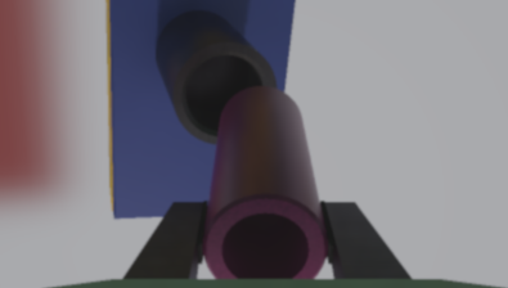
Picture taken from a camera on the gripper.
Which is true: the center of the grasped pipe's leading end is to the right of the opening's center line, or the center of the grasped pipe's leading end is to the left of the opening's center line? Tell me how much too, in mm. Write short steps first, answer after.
Tip at [261, 126], opening at [226, 95]
Gap along the axis ≈ 18.3 mm
Pushed straight in, it lands at [246, 106]
Its miss has a component of 20.6 px to the right
Scale that way ≈ 3.05 px/mm
Offset = 20.6 / 3.05 = 6.8 mm
Answer: right, 6.8 mm
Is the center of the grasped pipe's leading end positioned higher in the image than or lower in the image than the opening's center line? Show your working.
Tip at [261, 126], opening at [226, 95]
Gap along the axis ≈ 18.3 mm
Pushed straight in, it lands at [246, 106]
Its miss has a component of 12.5 px toward the bottom of the picture
Scale that way ≈ 2.99 px/mm
Offset = 12.5 / 2.99 = 4.2 mm
Answer: lower
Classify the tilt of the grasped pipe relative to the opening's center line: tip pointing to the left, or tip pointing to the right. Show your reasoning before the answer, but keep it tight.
Tip at [261, 126]
50 mm back along its center line: [263, 207]
If it were straight, that would be at [318, 205]
The difference has a component of 52.6 px to the left
At about 4.29 px/mm, that's 52.6 / 4.29 = 12.3 mm
Its rear end leans asin(12.3 / 50) = 14° that way, so its tip points to the right
Answer: right
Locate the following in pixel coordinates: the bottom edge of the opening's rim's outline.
[226, 132]
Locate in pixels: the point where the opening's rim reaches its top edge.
[225, 56]
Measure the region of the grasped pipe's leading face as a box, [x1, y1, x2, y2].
[219, 86, 302, 164]
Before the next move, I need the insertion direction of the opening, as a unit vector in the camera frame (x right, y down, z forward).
[-0.25, -0.46, 0.85]
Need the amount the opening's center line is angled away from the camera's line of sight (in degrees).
22 degrees
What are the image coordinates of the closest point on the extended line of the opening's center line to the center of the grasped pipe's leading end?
[239, 115]
